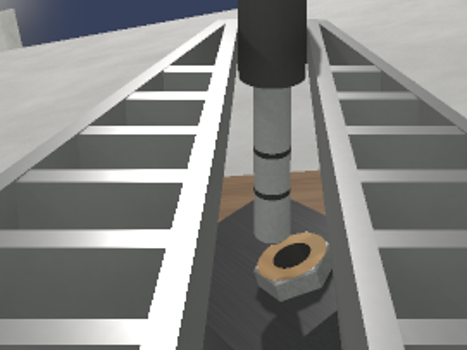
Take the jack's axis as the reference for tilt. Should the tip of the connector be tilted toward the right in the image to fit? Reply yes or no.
yes
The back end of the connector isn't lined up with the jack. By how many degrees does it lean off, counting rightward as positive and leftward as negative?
+17°
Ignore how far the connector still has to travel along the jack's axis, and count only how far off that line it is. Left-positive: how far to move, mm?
-2 mm
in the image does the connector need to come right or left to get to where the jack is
right
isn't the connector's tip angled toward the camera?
no
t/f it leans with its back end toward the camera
true
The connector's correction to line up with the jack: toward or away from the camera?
Away
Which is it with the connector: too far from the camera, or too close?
Too close to the camera, 1 mm.
